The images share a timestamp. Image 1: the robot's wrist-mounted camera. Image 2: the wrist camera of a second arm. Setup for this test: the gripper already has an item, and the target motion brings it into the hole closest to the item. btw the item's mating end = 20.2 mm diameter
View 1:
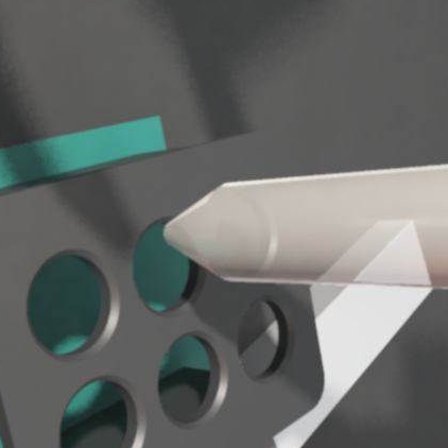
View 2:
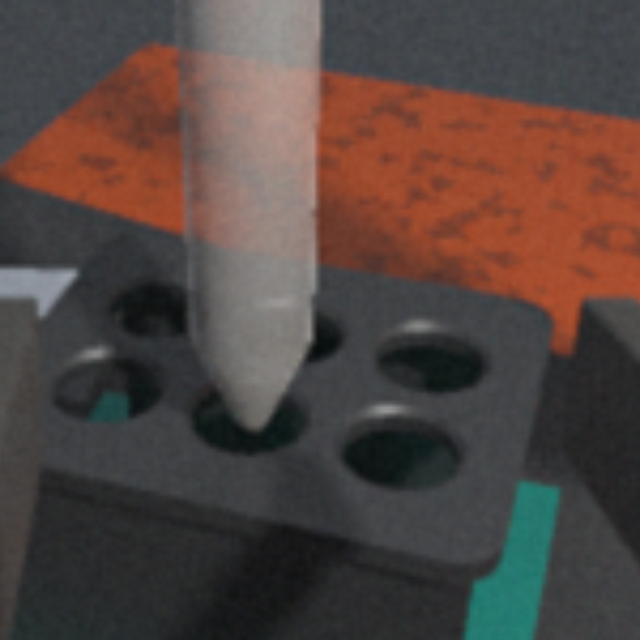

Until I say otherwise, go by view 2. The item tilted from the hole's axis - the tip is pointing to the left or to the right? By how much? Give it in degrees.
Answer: Right, 1°

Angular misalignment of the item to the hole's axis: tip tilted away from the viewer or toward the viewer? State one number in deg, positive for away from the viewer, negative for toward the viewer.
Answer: -1

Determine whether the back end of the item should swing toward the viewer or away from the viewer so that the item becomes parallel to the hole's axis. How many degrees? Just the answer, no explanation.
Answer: Toward, 1°

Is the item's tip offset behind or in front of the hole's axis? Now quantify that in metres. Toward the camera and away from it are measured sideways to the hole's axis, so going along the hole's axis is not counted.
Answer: In front, 0.0095 m

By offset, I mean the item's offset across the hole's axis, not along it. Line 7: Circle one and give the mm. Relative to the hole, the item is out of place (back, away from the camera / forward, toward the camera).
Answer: Forward, toward the camera, 9.5 mm

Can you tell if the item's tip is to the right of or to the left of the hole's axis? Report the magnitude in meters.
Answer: Right, 0.0007 m

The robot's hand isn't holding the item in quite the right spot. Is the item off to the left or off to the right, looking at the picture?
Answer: It's off to the right.
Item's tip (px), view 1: (171, 233)
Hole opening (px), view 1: (171, 267)
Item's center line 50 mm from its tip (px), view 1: (370, 228)
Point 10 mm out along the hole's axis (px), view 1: (201, 267)
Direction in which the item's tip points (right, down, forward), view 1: [-0.72, 0.00, 0.70]
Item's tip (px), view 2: (251, 419)
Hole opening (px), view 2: (247, 413)
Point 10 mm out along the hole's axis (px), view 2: (248, 370)
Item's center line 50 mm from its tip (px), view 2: (249, 162)
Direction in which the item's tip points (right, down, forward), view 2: [0.05, 0.80, 0.59]
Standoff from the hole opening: 0.0064 m
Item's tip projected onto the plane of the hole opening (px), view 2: (251, 447)
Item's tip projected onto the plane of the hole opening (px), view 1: (152, 234)

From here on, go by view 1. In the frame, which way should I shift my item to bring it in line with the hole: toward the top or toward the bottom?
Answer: bottom
